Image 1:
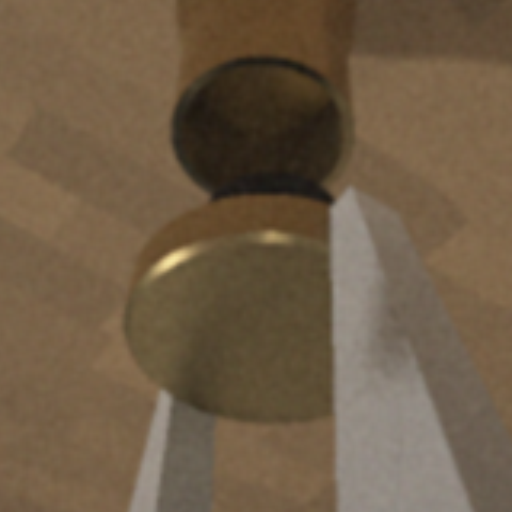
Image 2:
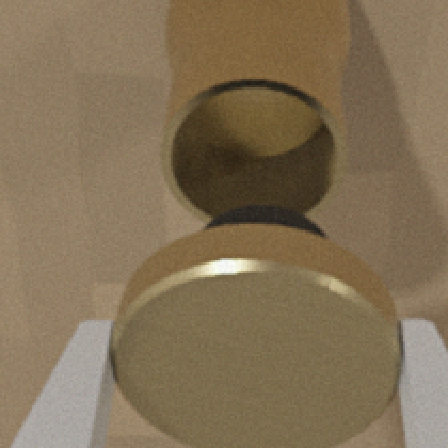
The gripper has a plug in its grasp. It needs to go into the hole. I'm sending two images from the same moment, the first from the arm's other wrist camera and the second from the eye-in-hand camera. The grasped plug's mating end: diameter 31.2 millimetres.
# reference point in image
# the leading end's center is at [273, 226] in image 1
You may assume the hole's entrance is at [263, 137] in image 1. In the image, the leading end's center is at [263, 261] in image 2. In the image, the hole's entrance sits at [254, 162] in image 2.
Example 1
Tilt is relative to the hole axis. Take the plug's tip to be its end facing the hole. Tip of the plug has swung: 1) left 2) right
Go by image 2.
2

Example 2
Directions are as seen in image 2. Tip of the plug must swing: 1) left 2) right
1

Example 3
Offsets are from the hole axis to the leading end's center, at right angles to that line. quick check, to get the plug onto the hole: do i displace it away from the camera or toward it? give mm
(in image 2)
toward the camera, 1.2 mm

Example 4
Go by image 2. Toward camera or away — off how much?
1.2 mm away from the camera.

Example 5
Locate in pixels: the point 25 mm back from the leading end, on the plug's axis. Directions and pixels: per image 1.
[268, 337]

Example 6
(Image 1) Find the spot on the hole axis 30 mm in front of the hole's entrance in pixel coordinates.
[260, 241]

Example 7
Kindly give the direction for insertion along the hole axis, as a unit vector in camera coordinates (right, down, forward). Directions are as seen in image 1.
[0.00, -0.70, 0.72]

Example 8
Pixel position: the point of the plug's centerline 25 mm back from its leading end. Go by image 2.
[255, 370]

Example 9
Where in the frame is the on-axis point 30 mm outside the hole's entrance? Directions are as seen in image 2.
[251, 266]

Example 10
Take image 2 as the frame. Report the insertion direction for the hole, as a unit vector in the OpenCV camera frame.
[0.00, -0.70, 0.72]

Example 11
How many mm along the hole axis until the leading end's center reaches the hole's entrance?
27.1 mm

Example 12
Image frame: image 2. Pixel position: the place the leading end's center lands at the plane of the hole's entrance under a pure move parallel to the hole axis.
[264, 168]

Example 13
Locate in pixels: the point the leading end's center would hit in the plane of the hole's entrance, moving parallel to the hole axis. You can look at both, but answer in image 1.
[274, 134]

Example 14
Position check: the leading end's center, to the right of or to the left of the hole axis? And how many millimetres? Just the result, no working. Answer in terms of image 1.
right, 2.1 mm

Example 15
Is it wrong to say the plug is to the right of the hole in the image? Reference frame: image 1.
No
